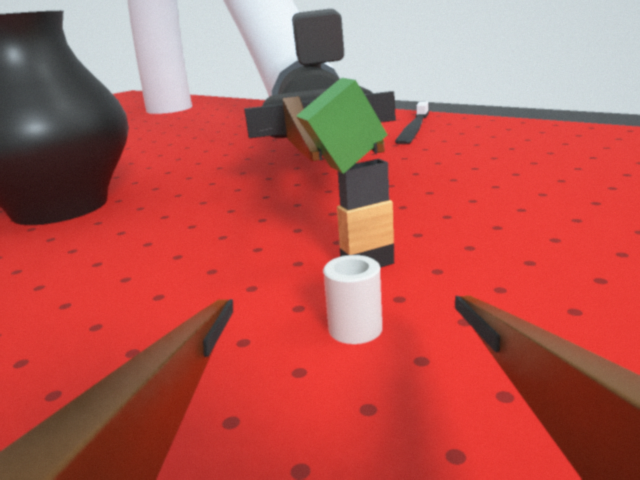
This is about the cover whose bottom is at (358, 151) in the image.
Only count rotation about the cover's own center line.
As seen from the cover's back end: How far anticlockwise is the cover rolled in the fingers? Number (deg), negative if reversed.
22
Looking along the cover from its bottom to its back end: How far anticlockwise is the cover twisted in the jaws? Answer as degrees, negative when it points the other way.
-22
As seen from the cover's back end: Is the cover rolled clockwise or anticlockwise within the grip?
anticlockwise
